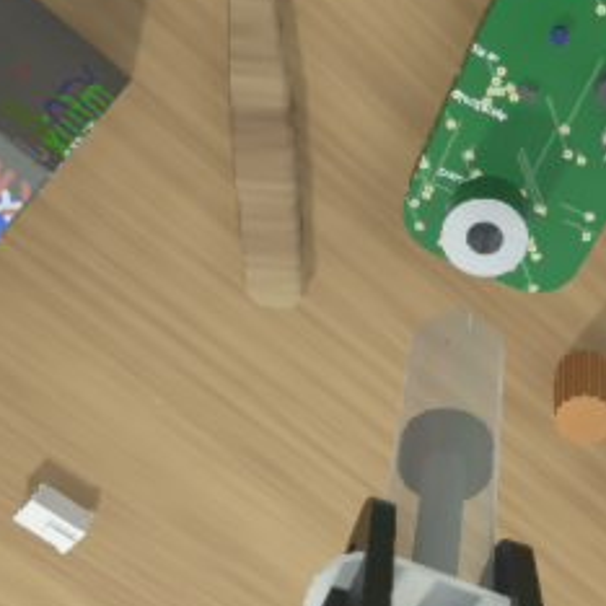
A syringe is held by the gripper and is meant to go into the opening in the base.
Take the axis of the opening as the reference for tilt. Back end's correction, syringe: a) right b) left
b

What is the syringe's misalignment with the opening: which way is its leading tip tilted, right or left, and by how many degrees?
Left, 2 degrees

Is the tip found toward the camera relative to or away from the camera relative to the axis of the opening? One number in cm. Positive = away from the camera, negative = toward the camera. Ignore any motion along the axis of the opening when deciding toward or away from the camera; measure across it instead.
0.48

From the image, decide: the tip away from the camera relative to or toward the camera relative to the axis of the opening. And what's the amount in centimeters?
0.48 cm away

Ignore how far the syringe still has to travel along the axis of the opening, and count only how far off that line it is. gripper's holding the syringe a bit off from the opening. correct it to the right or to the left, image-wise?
to the right

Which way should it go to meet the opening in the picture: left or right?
Right

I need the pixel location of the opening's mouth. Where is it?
[484, 238]

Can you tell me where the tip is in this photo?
[460, 315]

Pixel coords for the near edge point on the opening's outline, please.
[487, 221]

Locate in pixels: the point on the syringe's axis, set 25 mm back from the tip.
[453, 385]

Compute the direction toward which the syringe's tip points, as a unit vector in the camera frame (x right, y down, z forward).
[0.05, -0.61, 0.79]

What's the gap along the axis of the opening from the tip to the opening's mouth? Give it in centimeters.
2.52 cm

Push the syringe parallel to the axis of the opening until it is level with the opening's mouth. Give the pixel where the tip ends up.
[470, 255]
